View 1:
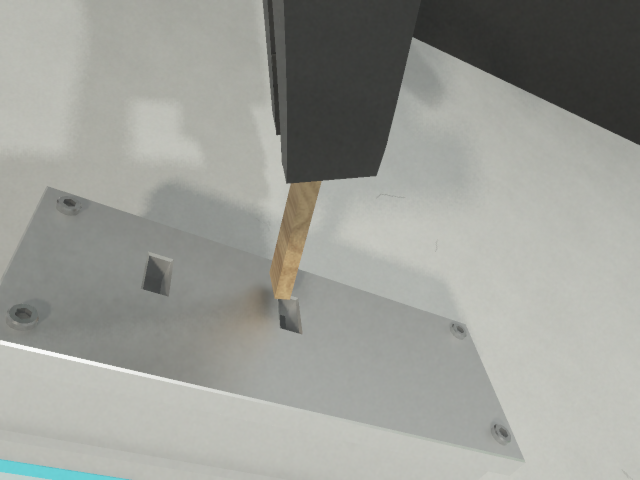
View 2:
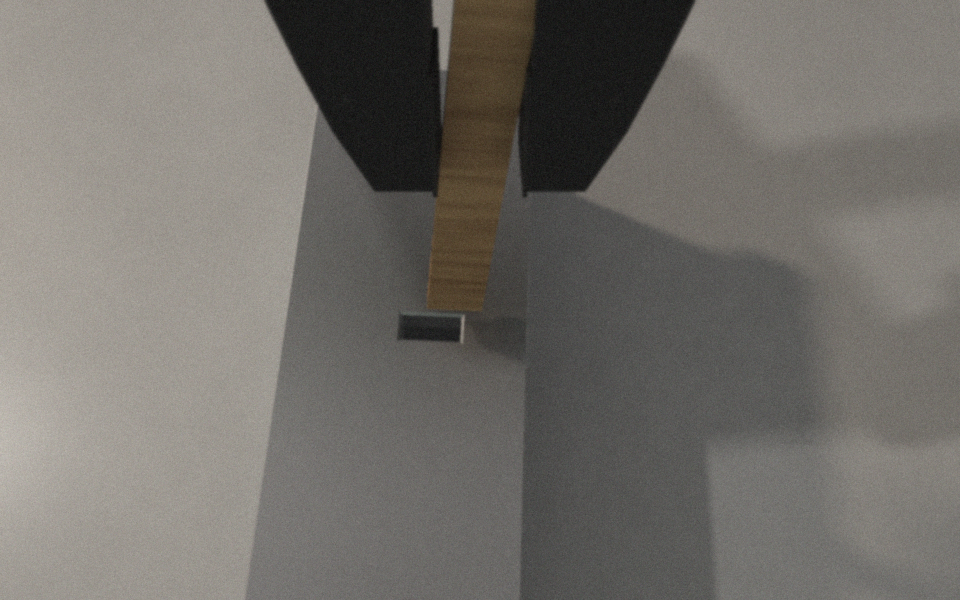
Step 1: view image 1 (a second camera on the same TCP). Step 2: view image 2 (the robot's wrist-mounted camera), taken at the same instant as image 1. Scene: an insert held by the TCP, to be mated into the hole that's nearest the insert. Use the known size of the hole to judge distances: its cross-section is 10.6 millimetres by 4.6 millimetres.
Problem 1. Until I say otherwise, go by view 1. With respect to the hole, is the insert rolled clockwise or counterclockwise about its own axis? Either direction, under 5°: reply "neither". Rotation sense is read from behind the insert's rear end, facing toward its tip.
neither
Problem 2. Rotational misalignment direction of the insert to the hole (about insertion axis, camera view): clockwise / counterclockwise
counterclockwise
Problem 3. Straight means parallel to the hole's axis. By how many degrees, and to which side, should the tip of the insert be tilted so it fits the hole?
14.7° to the left
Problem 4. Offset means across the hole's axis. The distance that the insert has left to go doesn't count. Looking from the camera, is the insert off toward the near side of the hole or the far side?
Far side
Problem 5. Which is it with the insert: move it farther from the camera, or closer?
Move it closer to the camera, 2 mm.
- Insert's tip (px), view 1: [279, 287]
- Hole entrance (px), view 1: [289, 312]
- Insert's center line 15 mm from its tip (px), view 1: [293, 230]
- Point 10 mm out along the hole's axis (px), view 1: [309, 281]
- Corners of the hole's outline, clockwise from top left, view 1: [278, 293], [296, 298], [300, 332], [281, 326]
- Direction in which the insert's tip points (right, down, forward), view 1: [-0.24, 0.84, 0.49]
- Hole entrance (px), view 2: [430, 327]
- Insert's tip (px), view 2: [454, 303]
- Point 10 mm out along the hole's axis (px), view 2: [427, 306]
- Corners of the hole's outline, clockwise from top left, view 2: [401, 313], [461, 316], [460, 341], [399, 338]
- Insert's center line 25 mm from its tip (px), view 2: [467, 205]
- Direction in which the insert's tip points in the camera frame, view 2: [-0.10, 0.58, 0.80]
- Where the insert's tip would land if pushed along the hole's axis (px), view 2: [454, 309]
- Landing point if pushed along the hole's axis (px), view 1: [273, 295]
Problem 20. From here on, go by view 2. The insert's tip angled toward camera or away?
toward
